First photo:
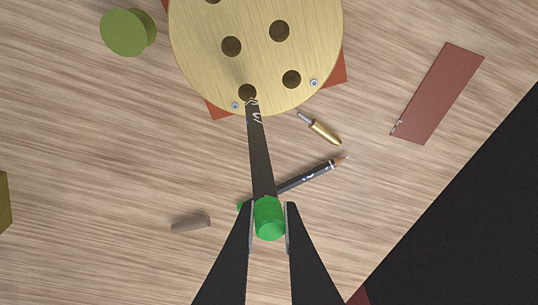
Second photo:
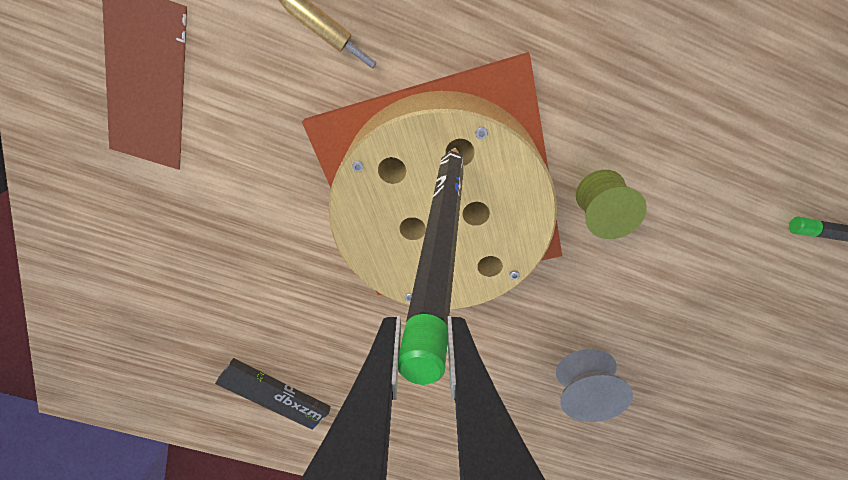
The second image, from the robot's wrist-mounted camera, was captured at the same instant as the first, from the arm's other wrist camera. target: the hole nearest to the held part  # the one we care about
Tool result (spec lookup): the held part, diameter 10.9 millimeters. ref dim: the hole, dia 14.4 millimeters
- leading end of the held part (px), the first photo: (250, 97)
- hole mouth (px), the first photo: (247, 92)
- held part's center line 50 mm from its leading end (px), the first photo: (254, 125)
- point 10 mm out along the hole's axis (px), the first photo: (246, 97)
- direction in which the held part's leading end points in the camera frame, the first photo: [-0.11, -0.50, 0.86]
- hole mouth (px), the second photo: (459, 152)
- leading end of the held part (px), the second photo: (454, 148)
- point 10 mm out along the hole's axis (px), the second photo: (460, 160)
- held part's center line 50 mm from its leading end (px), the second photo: (447, 195)
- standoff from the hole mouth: 3 mm
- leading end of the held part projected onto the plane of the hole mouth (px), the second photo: (454, 146)
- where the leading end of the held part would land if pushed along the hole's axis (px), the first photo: (250, 96)

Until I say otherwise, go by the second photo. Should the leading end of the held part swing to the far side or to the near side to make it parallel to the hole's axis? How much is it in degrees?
0°

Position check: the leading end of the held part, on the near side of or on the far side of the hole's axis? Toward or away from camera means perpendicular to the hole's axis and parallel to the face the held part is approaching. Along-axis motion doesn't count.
near side

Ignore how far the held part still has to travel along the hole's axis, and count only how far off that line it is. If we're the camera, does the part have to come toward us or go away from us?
away from us

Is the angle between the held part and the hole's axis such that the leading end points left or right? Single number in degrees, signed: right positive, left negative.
4

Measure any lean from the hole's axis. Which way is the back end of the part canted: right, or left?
It's canted left.

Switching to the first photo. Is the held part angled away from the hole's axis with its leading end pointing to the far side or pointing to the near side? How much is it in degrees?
far side, 1°

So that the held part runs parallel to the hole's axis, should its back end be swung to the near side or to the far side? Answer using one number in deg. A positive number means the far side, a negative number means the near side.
1

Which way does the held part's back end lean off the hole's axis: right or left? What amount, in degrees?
right, 4°

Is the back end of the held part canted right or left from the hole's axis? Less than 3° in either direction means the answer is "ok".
right
